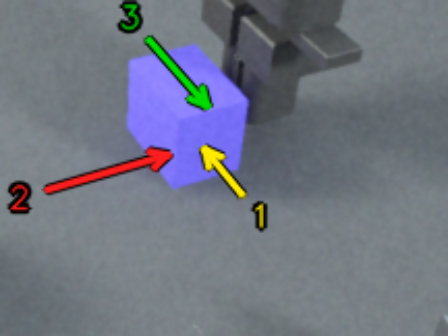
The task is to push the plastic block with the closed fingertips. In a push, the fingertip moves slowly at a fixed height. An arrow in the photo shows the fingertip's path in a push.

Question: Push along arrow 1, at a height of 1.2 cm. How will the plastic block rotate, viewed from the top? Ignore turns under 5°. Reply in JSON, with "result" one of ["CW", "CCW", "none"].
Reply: {"result": "none"}
